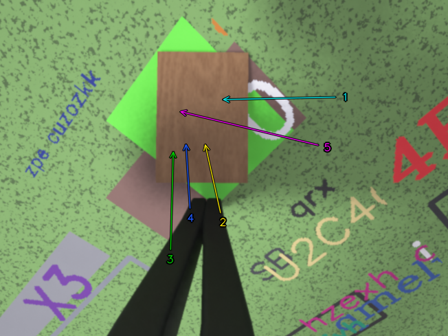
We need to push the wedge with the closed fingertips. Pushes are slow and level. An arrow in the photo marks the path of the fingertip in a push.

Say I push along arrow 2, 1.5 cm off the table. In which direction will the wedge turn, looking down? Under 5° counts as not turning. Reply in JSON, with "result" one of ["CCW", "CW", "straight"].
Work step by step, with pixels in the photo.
The push goes from (220, 212) to (205, 144).
In the photo, it goes mostly up.
The center of mass is at (204, 130). Projected to the push's height, it's at (202, 134).
The push's line passes through the center of mass.
Pushing up, through the center of mass, slides it with almost no turn.
Answer: {"result": "straight"}
